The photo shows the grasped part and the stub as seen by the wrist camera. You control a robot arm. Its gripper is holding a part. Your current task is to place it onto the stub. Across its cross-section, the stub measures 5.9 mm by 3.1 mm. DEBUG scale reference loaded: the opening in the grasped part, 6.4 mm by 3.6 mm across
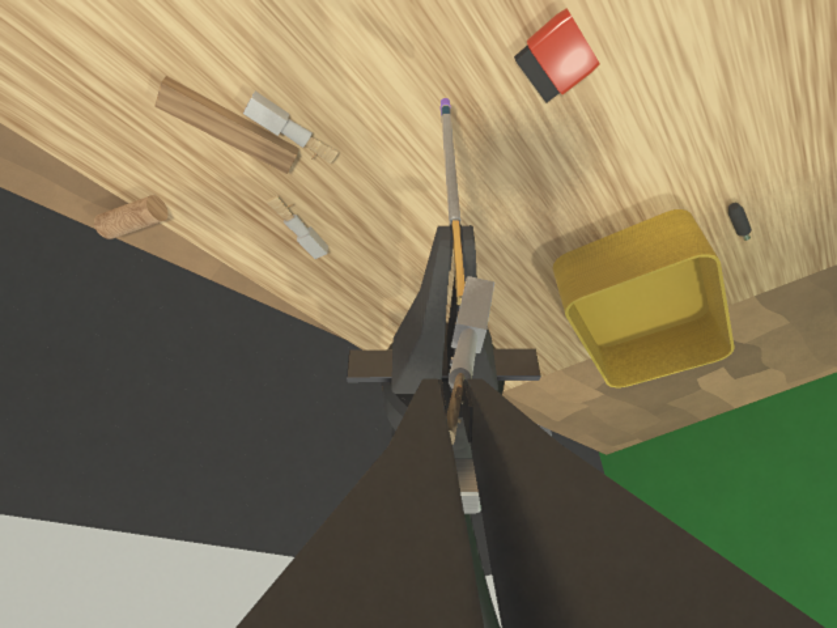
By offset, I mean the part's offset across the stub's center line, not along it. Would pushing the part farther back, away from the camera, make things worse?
No
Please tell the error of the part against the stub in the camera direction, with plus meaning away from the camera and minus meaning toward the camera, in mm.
-8 mm
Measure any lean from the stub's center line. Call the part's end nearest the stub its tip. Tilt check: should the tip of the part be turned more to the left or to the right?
left
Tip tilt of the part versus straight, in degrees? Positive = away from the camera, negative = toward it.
+9°
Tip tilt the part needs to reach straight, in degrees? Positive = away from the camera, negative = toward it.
-9°
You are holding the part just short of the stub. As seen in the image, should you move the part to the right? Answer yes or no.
No
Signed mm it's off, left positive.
-7 mm
